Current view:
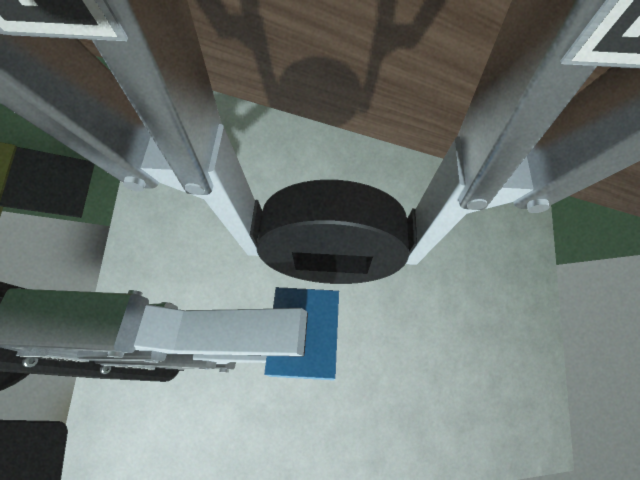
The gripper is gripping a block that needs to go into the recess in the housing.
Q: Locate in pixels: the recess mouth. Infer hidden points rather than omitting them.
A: (331, 263)
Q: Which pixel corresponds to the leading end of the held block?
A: (308, 293)
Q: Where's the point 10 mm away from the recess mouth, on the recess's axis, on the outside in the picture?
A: (330, 288)
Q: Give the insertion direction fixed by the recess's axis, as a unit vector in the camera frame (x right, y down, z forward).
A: [0.05, -0.90, 0.43]
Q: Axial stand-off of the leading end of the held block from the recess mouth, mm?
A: 10.8 mm
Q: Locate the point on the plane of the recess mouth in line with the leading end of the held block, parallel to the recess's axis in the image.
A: (310, 267)
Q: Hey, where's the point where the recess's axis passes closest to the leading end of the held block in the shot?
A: (330, 290)
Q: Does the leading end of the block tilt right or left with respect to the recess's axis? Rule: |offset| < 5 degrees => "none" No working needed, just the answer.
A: none
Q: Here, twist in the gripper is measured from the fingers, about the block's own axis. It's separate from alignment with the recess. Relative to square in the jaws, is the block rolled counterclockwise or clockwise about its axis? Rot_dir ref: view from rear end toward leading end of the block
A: clockwise
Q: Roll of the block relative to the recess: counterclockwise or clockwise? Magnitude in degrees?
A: 0 degrees
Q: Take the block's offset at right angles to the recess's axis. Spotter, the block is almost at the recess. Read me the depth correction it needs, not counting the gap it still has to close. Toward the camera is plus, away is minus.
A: +5.6 mm
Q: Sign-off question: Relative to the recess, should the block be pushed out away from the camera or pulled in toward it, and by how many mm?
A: In toward the camera, 5.6 mm
